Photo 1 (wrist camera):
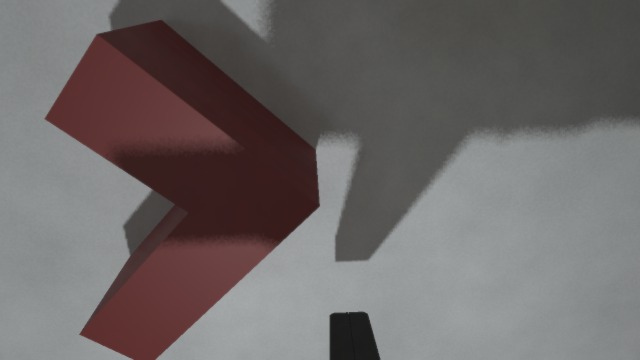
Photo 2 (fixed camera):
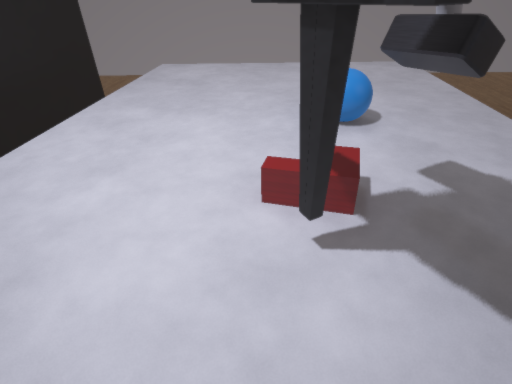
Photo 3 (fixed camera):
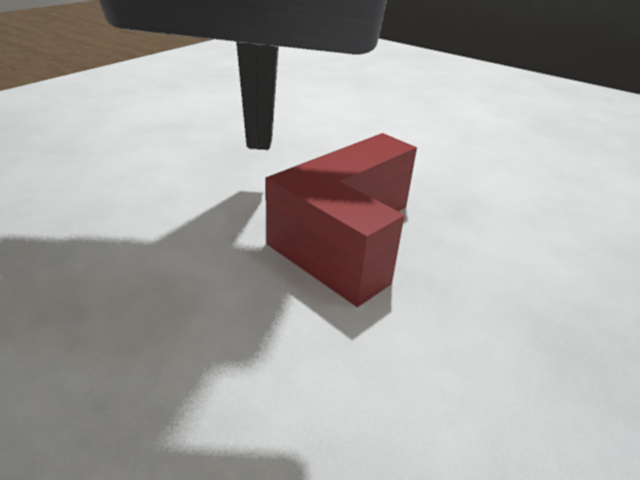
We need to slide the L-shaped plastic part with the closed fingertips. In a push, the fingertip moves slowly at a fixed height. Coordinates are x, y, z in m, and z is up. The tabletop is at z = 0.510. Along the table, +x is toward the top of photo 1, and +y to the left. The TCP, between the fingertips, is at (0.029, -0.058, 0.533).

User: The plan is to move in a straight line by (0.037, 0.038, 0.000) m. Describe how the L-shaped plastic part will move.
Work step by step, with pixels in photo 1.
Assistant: The push goes from (347, 321) to (206, 225).
In photo 1, it goes mostly left.
The center of mass is at (196, 202). Projected to the push's height, it's at (189, 216).
The push's line passes through the center of mass.
Pushing left, through the center of mass, slides it with almost no turn.
Answer: It slides along with almost no turn.

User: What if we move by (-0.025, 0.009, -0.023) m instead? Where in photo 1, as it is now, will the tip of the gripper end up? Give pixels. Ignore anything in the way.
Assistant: (317, 318)

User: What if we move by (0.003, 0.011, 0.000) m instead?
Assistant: (310, 315)
